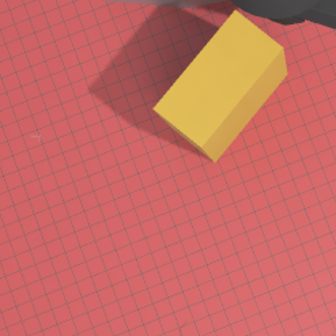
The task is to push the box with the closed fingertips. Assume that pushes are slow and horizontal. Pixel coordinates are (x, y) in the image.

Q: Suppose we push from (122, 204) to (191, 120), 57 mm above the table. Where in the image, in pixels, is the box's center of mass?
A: (224, 90)

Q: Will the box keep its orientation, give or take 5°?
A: Yes
